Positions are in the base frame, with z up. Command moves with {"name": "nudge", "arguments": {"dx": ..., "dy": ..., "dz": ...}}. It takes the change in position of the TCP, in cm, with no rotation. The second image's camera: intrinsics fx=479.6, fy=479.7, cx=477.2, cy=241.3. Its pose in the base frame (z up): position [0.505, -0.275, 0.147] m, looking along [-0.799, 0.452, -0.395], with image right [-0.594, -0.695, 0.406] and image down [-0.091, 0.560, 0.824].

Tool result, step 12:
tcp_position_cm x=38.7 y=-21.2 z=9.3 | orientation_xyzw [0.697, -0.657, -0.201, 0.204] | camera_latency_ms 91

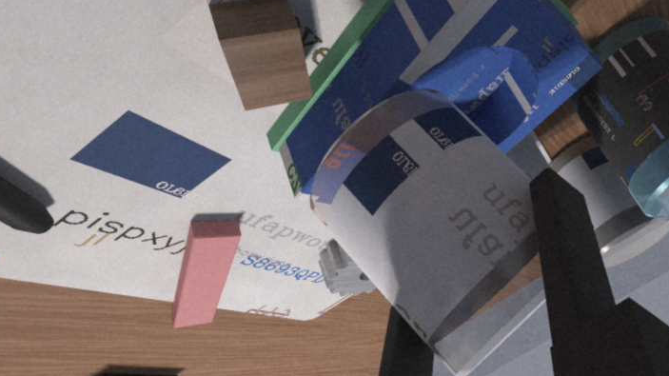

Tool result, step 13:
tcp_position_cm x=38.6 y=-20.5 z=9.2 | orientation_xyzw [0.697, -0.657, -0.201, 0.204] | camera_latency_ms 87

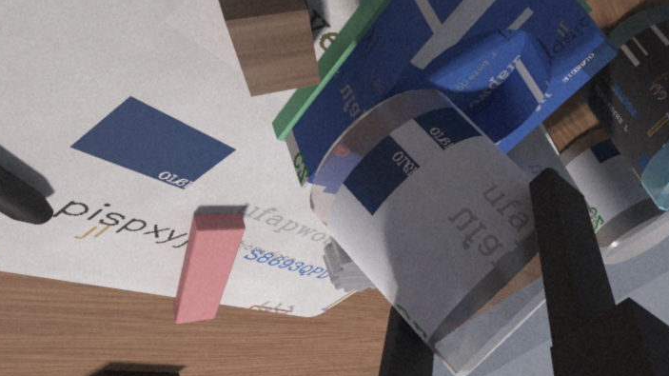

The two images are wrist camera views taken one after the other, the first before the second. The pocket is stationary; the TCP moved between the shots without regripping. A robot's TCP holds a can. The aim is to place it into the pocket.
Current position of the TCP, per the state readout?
x=38.6 y=-20.5 z=9.2

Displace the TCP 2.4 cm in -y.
{"name": "nudge", "arguments": {"dx": 0.0, "dy": -2.4, "dz": 0.0}}
